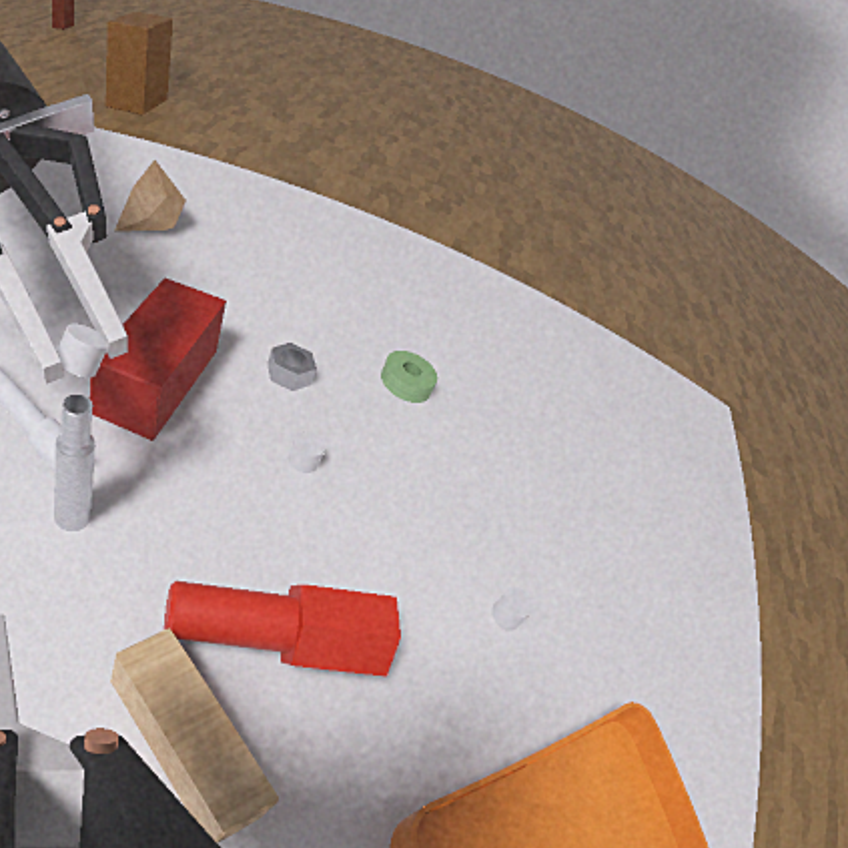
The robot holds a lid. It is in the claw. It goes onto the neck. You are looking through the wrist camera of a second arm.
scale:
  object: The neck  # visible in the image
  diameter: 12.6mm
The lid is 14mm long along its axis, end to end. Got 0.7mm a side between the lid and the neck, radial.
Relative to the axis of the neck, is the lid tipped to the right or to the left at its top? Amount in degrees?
20 deg right

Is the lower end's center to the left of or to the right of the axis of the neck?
left

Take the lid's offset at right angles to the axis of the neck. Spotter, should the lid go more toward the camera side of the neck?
Yes

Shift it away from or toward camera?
Toward

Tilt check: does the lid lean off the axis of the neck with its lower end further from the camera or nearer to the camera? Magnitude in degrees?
15 deg nearer

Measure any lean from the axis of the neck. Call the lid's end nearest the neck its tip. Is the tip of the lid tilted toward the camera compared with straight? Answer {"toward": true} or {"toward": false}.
{"toward": true}

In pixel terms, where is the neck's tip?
[77, 404]

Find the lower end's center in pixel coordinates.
[74, 365]

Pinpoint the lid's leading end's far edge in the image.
[73, 355]

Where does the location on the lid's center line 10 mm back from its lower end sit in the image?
[84, 344]

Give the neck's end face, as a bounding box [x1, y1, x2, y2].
[61, 394, 92, 415]

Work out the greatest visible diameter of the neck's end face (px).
31

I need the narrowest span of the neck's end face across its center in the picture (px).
21

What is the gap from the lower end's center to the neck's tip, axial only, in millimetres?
18

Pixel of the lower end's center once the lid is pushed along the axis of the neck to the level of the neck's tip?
[73, 398]
